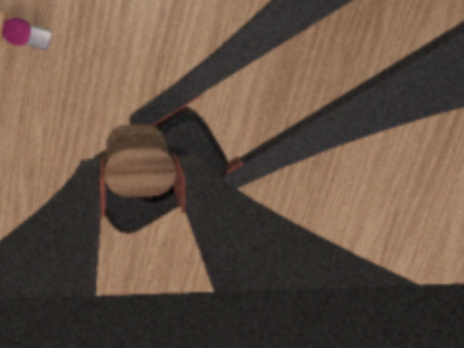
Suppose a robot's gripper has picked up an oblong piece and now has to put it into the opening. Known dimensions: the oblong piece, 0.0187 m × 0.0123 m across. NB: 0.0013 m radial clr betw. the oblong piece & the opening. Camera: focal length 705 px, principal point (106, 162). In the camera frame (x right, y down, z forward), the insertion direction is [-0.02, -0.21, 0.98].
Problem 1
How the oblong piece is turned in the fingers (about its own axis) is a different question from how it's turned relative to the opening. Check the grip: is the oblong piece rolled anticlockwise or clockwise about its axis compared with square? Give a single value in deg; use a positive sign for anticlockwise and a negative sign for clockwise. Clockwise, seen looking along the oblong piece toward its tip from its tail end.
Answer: 0

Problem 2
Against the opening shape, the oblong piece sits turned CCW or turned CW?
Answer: CW

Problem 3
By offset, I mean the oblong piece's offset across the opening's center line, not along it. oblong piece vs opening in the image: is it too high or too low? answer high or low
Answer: high

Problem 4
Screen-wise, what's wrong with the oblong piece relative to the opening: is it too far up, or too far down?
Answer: It's too far up on the screen.

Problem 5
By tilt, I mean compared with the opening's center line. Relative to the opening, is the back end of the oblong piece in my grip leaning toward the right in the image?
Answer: No

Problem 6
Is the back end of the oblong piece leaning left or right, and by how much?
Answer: Left, 2°
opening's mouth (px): (161, 175)
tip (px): (135, 143)
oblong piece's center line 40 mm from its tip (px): (139, 169)
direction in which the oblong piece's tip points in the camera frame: [0.01, -0.20, 0.98]

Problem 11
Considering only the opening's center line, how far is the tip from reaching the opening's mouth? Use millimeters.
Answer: Can't tell exactly when looking along the axis: roughly 0 to 10 mm. A look from the side would settle it.
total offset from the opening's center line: 14.5 mm
